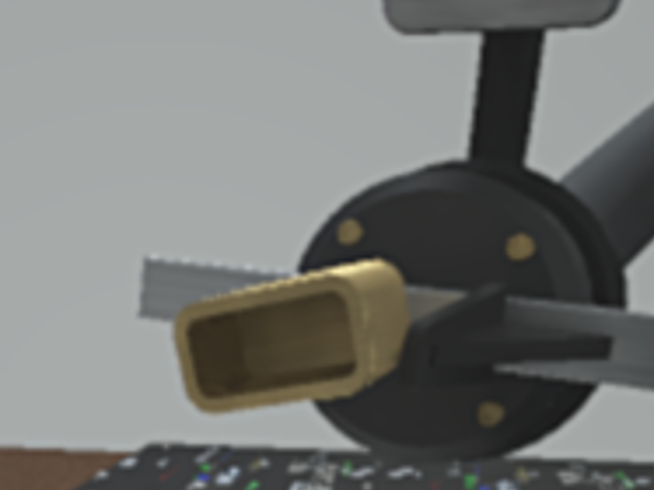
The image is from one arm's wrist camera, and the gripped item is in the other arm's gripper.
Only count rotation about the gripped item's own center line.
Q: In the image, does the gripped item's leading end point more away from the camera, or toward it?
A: Toward
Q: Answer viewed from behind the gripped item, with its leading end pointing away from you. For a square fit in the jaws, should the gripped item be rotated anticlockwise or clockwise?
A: Anticlockwise
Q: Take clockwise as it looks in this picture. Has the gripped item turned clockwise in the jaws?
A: No
